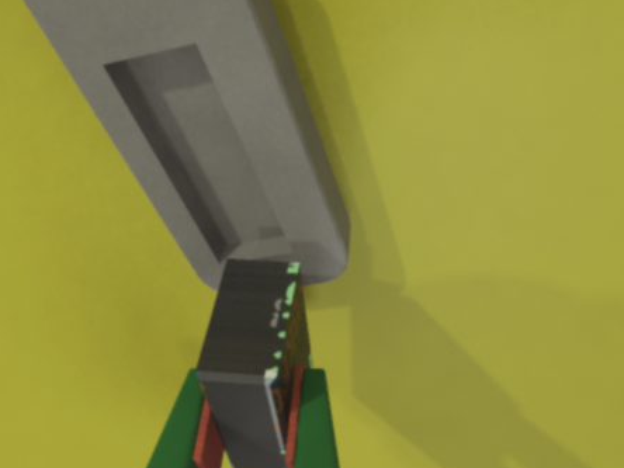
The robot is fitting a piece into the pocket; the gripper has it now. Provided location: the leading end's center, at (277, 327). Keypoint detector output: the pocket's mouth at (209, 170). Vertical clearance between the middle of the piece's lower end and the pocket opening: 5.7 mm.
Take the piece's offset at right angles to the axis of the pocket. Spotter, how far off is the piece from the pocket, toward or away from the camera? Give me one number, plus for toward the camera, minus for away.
-28.6 mm
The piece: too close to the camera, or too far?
Too far
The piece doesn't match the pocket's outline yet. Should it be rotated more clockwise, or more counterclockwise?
It should be rotated more counterclockwise.
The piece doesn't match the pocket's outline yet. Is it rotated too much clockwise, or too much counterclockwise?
It's rotated too much clockwise.
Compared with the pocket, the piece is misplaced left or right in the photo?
Right
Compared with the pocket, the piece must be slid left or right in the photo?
Left
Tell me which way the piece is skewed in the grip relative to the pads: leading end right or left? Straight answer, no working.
right
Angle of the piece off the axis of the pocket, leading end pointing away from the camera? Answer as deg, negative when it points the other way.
-2
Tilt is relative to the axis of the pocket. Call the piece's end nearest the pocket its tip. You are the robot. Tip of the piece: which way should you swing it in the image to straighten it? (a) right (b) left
b
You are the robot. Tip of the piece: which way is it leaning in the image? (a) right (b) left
a
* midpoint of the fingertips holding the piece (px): (262, 387)
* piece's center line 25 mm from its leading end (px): (253, 439)
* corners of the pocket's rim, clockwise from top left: (102, 64), (195, 43), (292, 252), (219, 264)
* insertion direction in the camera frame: [0.03, -0.82, 0.58]
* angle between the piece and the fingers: 7°
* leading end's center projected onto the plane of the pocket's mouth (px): (280, 305)
